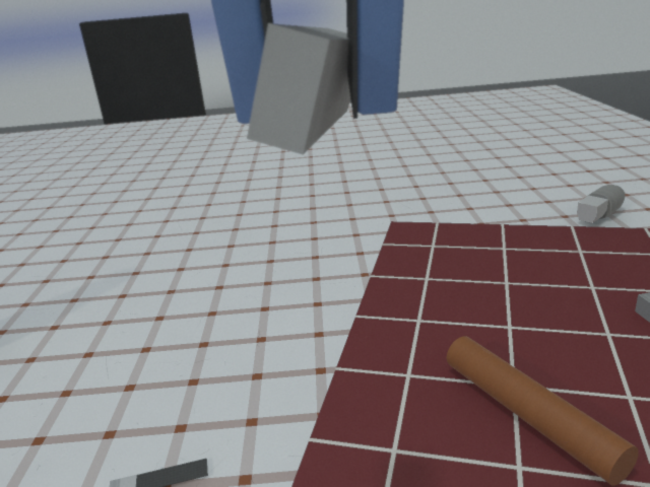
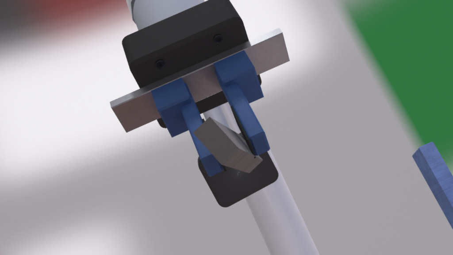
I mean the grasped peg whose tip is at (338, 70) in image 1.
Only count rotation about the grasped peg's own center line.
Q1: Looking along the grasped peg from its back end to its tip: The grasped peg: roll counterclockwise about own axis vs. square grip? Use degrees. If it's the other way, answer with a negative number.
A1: -18
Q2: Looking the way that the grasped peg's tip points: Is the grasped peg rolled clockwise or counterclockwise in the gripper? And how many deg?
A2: clockwise, 18°
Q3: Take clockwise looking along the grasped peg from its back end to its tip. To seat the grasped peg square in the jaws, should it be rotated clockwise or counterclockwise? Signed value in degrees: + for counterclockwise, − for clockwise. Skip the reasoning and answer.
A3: 18
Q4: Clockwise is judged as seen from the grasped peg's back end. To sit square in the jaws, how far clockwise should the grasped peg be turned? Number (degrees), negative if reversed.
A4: -18
